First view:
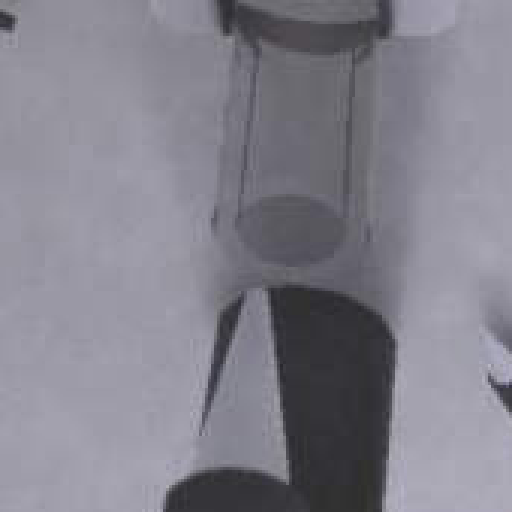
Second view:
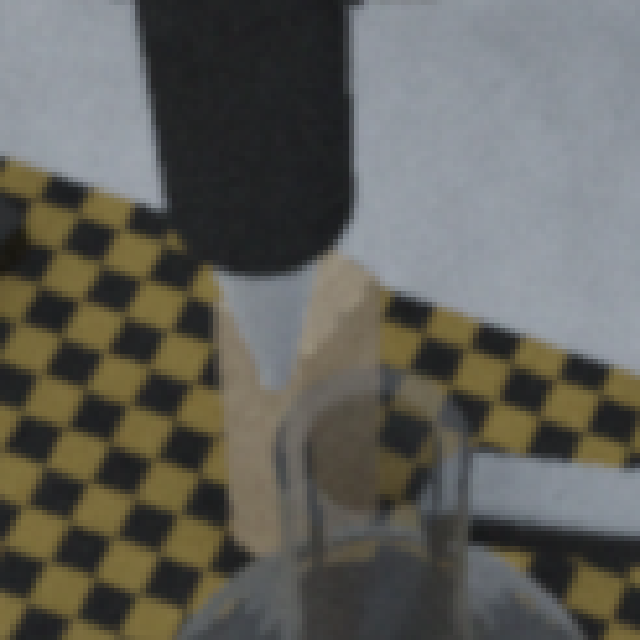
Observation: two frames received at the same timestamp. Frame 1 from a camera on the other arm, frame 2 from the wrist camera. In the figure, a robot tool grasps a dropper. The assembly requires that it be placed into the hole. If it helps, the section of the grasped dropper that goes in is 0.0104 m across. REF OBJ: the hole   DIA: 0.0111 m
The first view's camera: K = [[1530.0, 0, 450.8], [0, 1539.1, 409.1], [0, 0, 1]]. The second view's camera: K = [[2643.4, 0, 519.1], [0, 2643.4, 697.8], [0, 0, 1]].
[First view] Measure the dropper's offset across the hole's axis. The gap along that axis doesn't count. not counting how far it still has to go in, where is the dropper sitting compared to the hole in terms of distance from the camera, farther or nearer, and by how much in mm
farther, 9 mm
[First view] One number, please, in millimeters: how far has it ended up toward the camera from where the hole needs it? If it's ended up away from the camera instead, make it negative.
-9 mm
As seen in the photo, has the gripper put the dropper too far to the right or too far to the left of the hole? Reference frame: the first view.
It has put it too far to the left.
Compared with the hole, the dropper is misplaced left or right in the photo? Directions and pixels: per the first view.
Left
